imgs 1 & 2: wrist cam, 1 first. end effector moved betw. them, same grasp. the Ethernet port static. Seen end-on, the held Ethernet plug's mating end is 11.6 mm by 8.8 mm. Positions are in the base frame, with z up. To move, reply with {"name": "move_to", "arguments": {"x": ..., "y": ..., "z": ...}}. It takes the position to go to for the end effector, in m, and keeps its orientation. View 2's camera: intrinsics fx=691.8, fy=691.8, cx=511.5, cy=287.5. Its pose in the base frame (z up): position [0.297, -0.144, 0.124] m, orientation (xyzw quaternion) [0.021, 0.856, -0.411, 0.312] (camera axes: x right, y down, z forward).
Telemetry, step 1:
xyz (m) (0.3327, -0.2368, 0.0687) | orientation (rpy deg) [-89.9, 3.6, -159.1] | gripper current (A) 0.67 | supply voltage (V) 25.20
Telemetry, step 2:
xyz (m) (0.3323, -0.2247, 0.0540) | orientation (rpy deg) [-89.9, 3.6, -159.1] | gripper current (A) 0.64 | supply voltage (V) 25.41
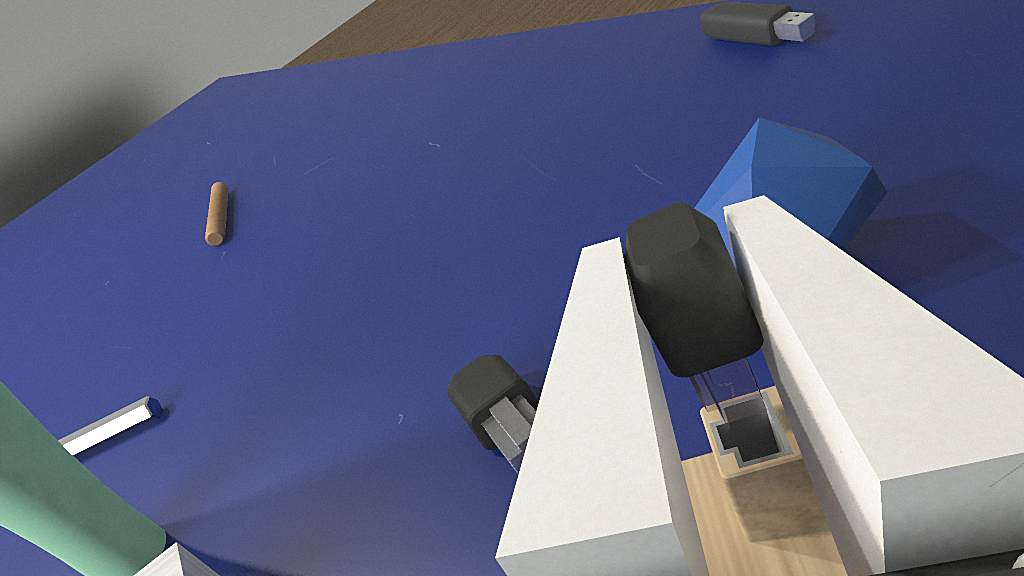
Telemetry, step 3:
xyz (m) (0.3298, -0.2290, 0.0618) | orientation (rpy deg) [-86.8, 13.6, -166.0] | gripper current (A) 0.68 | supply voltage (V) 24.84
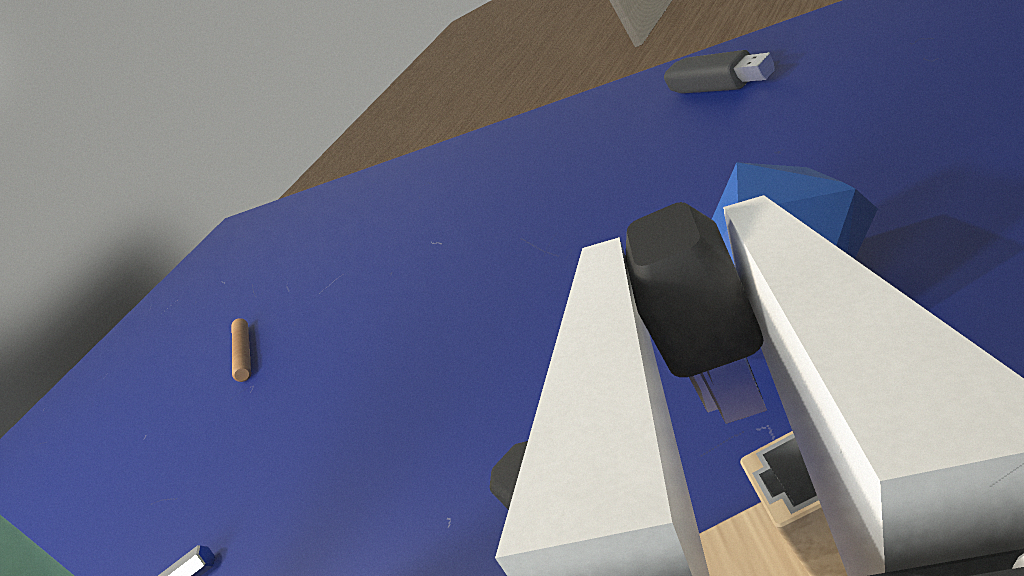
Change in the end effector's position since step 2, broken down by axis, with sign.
(-0.0025, -0.0043, 0.0078)

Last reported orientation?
[-86.8, 13.6, -166.0]

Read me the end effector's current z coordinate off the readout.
0.0618 m
